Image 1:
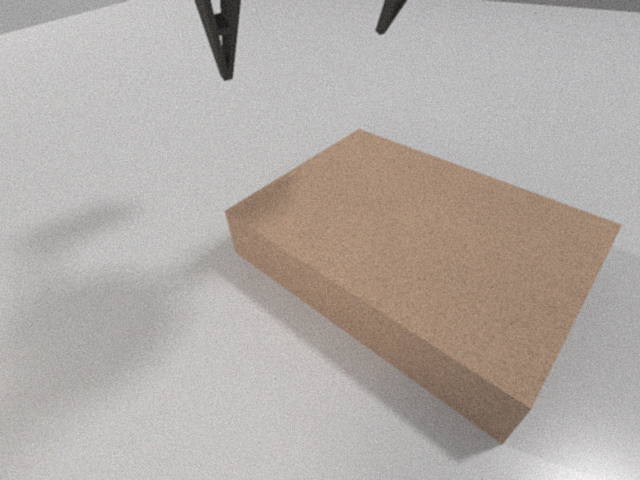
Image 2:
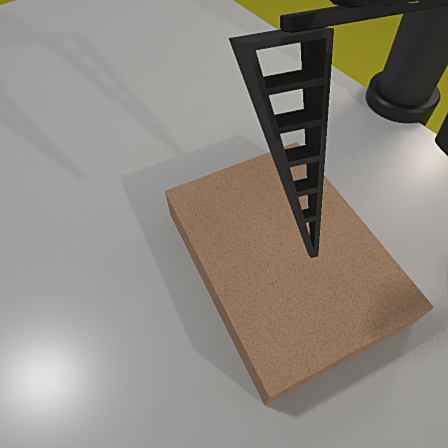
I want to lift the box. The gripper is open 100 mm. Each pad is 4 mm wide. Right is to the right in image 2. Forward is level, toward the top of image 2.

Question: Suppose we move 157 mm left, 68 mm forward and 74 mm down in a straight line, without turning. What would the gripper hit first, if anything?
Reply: Nothing
